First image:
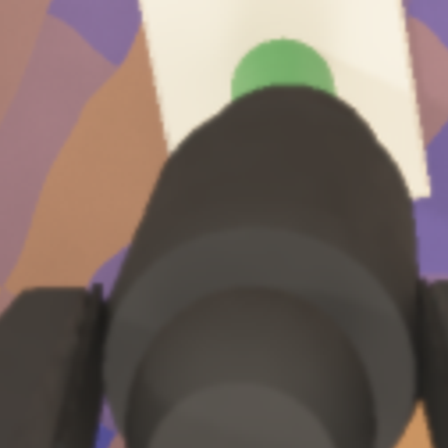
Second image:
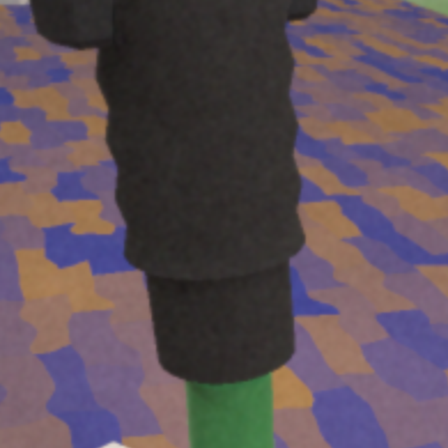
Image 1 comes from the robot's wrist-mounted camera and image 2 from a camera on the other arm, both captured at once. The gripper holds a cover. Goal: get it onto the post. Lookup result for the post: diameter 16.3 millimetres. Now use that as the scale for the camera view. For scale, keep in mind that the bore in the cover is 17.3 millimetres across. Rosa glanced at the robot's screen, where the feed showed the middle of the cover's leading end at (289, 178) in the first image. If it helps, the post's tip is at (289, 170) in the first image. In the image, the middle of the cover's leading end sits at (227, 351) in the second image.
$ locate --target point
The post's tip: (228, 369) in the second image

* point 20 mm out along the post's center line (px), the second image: (223, 266)
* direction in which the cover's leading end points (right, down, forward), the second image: [0.04, 0.83, 0.55]
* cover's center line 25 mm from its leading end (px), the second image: (212, 220)
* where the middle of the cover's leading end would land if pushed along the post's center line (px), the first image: (288, 170)
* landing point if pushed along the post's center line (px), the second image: (227, 369)
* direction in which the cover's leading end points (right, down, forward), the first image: [0.06, -0.28, 0.96]
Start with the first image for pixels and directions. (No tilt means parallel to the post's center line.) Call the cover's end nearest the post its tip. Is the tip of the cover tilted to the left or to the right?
The tip is tilted to the right.
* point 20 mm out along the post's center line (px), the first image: (293, 218)
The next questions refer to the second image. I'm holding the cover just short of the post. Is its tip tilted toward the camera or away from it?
Away from the camera.
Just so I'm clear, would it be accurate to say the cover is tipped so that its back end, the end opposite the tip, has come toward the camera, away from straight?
Yes
